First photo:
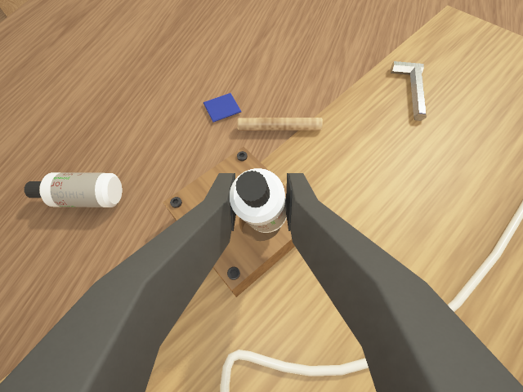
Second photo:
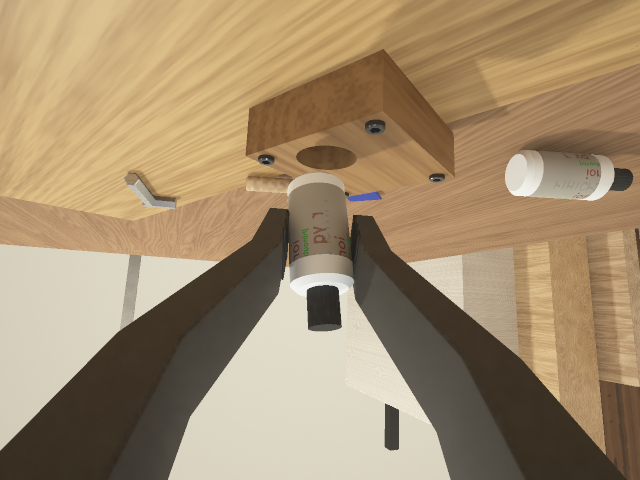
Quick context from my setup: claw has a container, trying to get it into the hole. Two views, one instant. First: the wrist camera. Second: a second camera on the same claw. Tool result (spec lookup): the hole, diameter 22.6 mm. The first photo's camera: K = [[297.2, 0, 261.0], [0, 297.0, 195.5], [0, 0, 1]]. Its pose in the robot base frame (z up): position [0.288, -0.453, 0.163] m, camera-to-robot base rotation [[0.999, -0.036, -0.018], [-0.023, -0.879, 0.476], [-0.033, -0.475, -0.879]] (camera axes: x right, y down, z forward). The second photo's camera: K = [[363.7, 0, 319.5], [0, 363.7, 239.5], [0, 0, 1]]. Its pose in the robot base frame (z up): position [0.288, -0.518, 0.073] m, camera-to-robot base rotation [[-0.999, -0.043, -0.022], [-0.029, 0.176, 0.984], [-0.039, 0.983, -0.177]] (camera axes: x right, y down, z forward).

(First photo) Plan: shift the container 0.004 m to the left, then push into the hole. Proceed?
Not yet. Tilt the container's rear end 6° to the right and 15° away from the viewer, pivoting on its leading end. Then make that move, and slide it straight in.
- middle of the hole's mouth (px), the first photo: [260, 220]
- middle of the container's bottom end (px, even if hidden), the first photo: [266, 212]
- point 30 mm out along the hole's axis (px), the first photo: [257, 193]
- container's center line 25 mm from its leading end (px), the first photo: [260, 202]
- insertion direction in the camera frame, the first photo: [0.03, 0.48, 0.88]
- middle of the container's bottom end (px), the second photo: [315, 185]
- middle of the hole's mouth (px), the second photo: [326, 158]
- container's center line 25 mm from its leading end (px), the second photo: [319, 246]
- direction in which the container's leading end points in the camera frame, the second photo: [-0.06, -0.90, 0.43]
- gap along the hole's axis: 0.010 m
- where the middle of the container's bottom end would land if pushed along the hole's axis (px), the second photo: [316, 158]
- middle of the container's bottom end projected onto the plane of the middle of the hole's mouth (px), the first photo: [267, 220]
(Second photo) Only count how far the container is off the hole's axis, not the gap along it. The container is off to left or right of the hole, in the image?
Left
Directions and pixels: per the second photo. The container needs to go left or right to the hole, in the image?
Right
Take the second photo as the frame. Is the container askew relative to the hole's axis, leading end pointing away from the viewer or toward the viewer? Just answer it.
away
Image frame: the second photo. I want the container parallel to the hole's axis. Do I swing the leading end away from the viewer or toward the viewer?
toward
